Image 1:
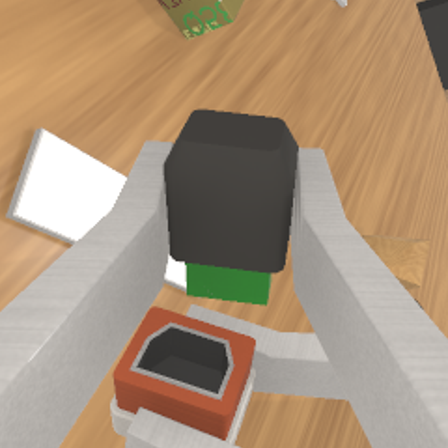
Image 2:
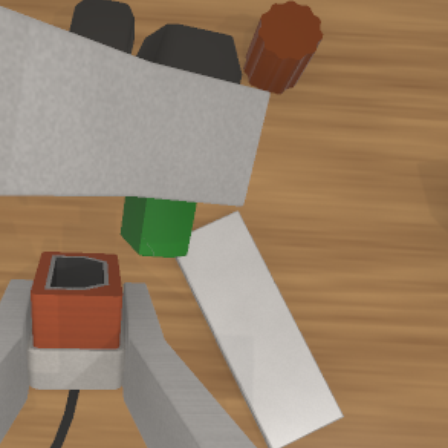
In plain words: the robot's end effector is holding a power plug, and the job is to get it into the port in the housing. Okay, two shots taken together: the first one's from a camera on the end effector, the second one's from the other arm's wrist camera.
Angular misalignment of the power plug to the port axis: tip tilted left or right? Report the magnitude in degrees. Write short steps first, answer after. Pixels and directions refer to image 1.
Tip at (231, 282)
30 mm back along its center line: (233, 179)
If it were straight, that would be at (243, 190)
The difference has a component of 10.9 px left
At about 4.93 px/mm, that's 10.9 / 4.93 = 2.2 mm
Its rear end leans asin(2.2 / 30) = 4° that way, so its tip points right
=> Right, 4°

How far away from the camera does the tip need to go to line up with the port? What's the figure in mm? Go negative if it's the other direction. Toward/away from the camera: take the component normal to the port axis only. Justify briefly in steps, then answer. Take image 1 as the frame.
Image 1: tip at (231, 282), port at (187, 357)
Image 2: tip at (153, 246), port at (78, 271)
Let g be the gap along the axis, d the offset away from image 1's camera, and s the offset to the right in image 1
s ≈ 8.5 mm
In image 1 it looks 17.1 mm out along the axis: 0.51 g + 0.86 d - 0.05 s = 17.1
In image 2 it looks 6.1 mm out along the axis: 0.92 g + 0.1 d - 0.37 s = 6.1
Solving: g = 8.4 mm, d = 15.4 mm
=> -15.4

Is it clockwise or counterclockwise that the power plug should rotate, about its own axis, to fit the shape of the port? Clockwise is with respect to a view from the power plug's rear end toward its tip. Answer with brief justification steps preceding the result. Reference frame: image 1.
Across its tip, its midline runs from (193, 278) to (270, 287)
Matched to the port, that would run from (194, 274) to (269, 292)
So it's rolled about 8° counterclockwise
=> Clockwise

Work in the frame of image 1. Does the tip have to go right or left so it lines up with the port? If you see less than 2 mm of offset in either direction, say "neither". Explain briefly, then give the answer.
Tip at (231, 282), port at (187, 357)
Gap along the axis ≈ 8.3 mm
Pushed straight in, it lands at (229, 303)
Its miss has a component of 36.1 px right
Scale that way ≈ 4.24 px/mm
Offset = 36.1 / 4.24 = 8.5 mm
=> Left

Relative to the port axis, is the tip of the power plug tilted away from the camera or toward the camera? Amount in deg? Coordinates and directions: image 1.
Toward, 6°

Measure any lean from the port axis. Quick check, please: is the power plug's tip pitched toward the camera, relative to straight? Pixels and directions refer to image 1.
Yes
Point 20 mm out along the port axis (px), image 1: (190, 304)
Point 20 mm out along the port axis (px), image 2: (79, 188)
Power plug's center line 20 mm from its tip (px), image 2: (167, 155)
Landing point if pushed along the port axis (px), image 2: (150, 280)

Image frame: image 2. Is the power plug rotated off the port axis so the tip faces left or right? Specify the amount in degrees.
Left, 4°

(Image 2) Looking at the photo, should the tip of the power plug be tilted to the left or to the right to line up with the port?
To the right.
